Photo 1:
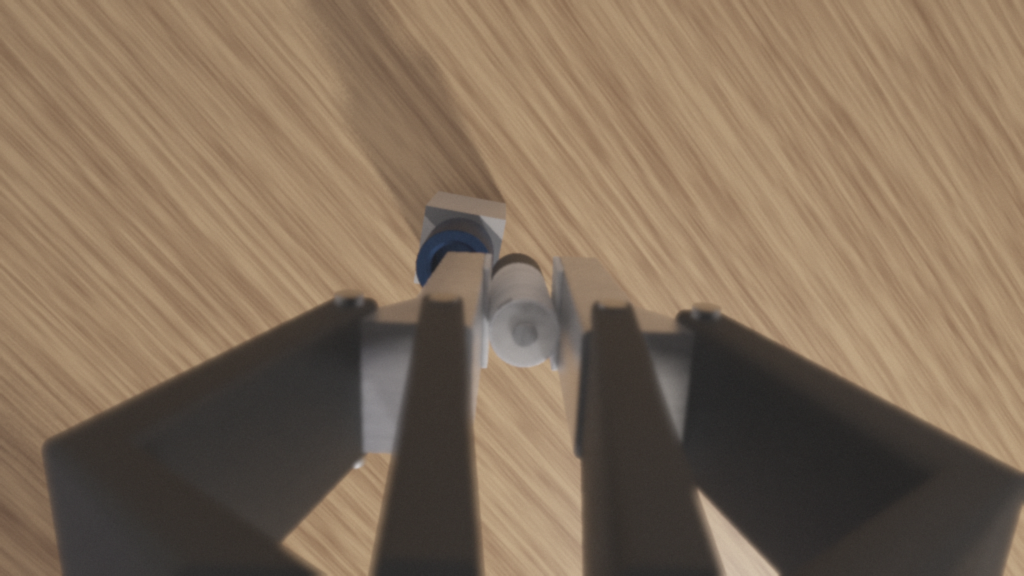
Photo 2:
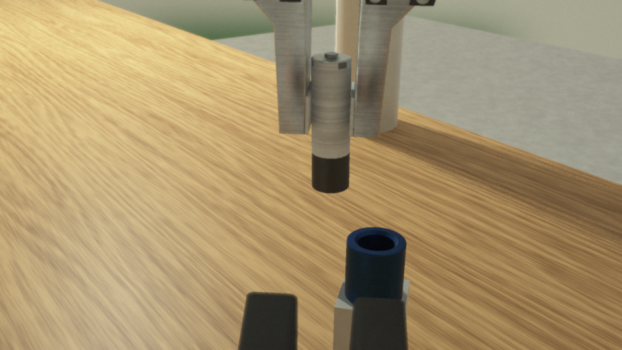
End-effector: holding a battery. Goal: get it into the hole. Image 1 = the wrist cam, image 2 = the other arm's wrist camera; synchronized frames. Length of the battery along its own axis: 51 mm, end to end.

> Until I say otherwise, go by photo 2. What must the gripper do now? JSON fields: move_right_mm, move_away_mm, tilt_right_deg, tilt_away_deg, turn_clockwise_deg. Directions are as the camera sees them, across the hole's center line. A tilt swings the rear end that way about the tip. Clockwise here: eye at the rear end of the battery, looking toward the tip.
{"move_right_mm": 18.8, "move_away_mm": 3.5, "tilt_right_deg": 1, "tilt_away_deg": 1, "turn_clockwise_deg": 0}
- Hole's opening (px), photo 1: [453, 268]
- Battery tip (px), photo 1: [516, 278]
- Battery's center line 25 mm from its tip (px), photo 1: [519, 301]
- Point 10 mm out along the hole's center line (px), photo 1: [451, 275]
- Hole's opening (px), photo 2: [376, 240]
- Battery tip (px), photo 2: [330, 186]
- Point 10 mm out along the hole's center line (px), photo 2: [377, 217]
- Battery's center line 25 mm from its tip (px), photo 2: [330, 124]
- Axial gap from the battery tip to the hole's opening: 24 mm
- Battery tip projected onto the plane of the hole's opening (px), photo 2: [328, 242]
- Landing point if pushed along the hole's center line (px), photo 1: [515, 259]

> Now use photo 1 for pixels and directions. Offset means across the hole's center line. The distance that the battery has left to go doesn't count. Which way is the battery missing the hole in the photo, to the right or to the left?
It's missing it to the right.

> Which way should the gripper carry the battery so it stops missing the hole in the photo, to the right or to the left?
It should carry it to the left.
